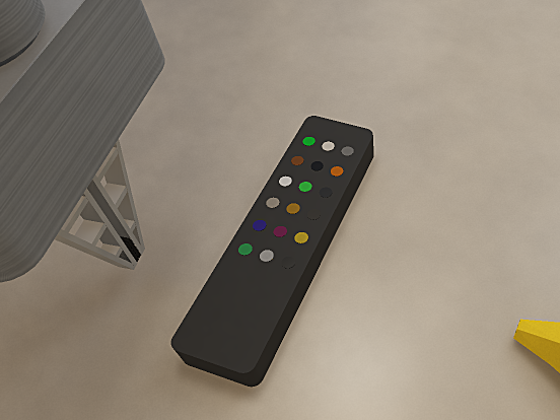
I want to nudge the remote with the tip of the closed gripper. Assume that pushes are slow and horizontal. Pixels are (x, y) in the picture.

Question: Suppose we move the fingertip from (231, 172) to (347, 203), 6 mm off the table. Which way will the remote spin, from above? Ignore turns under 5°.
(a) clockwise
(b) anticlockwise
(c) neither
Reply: a
